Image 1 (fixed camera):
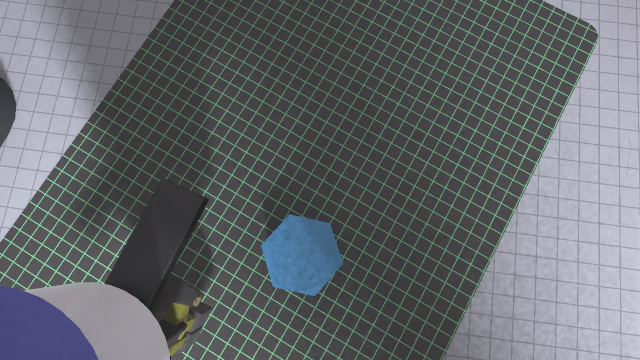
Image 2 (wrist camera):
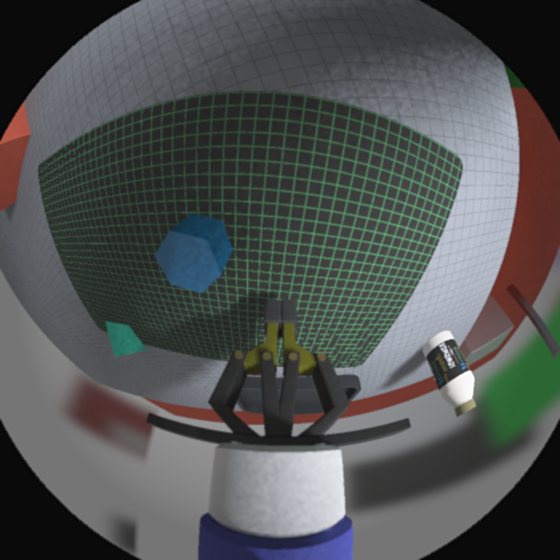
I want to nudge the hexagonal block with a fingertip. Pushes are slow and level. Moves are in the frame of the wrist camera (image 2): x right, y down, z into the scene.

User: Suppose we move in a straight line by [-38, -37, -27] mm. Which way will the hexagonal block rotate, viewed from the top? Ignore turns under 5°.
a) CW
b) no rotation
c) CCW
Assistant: c
